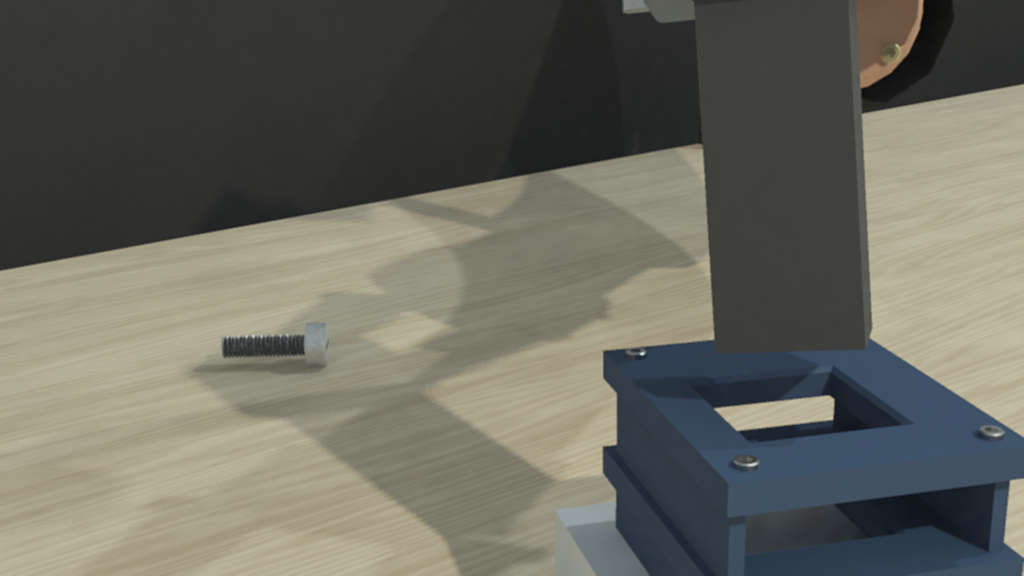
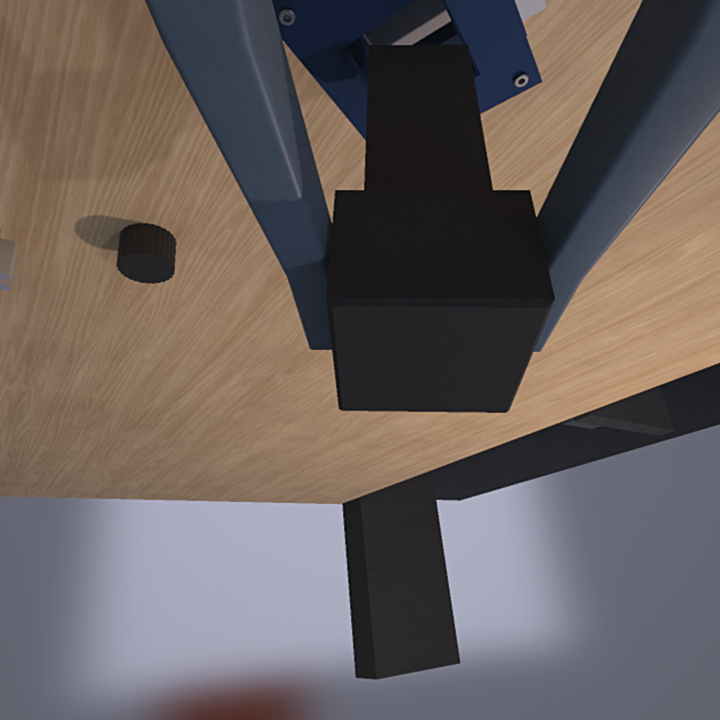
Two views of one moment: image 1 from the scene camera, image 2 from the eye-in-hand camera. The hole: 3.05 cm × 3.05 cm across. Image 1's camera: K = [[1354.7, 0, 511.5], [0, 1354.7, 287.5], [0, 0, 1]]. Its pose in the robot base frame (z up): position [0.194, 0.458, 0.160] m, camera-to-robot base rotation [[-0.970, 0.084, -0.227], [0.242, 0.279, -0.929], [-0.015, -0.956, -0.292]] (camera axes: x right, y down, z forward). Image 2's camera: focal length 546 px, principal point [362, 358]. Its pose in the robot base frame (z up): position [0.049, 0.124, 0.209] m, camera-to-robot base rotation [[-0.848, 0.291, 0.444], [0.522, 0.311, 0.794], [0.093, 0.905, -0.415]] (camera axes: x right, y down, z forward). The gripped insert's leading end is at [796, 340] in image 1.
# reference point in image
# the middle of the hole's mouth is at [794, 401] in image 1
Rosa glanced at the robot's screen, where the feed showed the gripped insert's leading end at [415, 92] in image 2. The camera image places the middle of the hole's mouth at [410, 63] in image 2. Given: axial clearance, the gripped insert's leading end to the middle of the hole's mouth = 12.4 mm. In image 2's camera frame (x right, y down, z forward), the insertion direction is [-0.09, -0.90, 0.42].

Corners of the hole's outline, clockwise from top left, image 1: [691, 382], [830, 367], [906, 422], [753, 440]
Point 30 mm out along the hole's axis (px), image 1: [802, 251]
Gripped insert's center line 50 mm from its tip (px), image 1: [781, 75]
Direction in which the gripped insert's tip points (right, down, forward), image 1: [0.07, 0.99, 0.09]
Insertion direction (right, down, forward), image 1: [0.01, 0.96, 0.29]
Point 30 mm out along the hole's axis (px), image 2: [424, 137]
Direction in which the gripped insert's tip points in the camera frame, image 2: [0.03, -0.82, 0.57]
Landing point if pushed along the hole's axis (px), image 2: [410, 63]
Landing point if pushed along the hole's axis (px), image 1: [793, 401]
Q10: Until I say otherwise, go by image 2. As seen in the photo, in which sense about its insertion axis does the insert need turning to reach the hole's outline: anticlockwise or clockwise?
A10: anticlockwise
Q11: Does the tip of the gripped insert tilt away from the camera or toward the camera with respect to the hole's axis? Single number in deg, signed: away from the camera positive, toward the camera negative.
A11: +11
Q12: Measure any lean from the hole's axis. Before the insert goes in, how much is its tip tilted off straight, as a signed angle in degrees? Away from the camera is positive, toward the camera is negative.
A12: +11°
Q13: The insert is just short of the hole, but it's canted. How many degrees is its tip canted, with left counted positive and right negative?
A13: -4°
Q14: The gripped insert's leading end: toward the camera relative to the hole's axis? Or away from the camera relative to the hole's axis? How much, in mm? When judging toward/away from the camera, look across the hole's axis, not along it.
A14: Away, 0.1 mm
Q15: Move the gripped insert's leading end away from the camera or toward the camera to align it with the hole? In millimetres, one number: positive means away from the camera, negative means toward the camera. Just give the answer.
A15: -0.1
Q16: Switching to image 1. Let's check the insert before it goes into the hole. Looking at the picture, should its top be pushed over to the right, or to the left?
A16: Right
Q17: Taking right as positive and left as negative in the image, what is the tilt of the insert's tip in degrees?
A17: 6°
